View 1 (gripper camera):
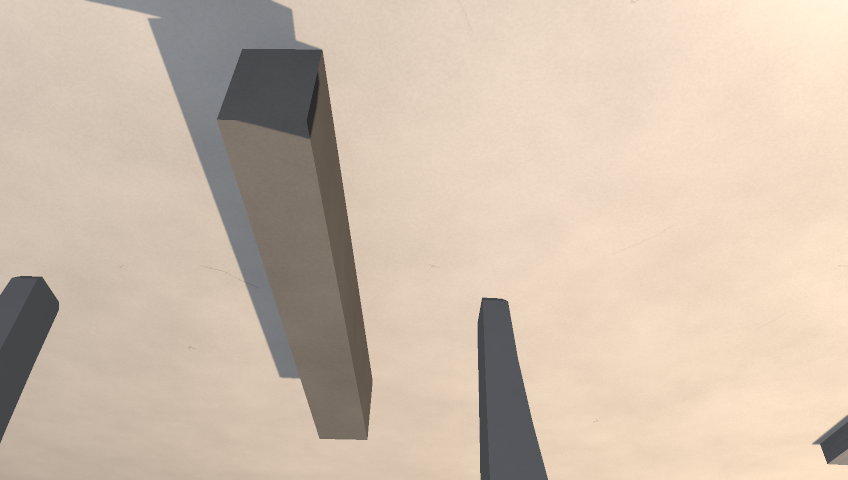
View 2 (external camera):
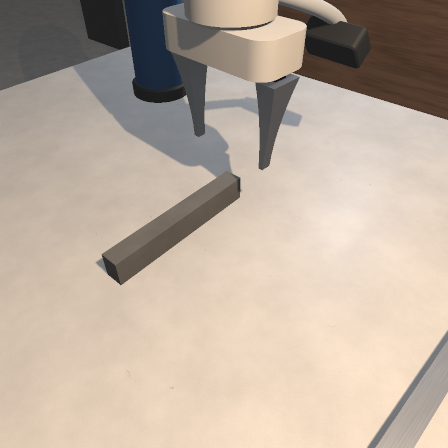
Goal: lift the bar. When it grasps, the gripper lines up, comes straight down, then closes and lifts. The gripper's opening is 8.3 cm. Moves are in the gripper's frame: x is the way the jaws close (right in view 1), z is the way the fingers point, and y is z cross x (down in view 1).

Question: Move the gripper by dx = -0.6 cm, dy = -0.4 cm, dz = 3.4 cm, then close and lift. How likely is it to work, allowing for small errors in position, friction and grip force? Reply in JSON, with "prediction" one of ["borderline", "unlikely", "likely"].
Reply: {"prediction": "unlikely"}
